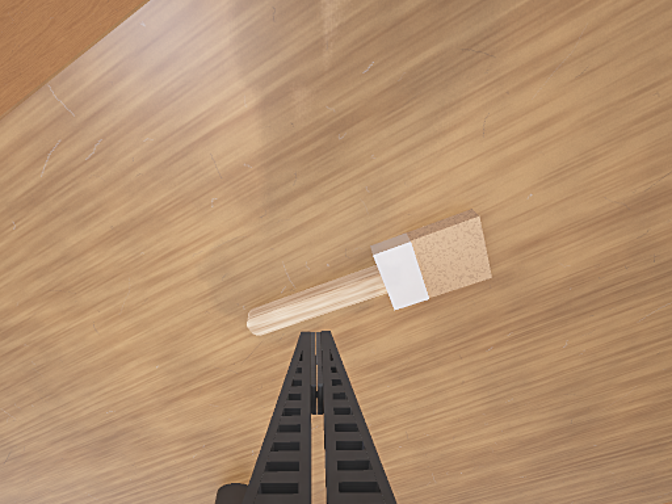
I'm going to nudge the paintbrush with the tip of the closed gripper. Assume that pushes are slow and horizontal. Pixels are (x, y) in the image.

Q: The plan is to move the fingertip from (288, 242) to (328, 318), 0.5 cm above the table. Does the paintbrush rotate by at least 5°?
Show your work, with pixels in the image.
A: In the image, it goes mostly down.
The center of mass is at (384, 278).
The push's line passes left of the center of mass.
Pushing down, left of the center of mass, turns it counterclockwise.
Answer: Yes.
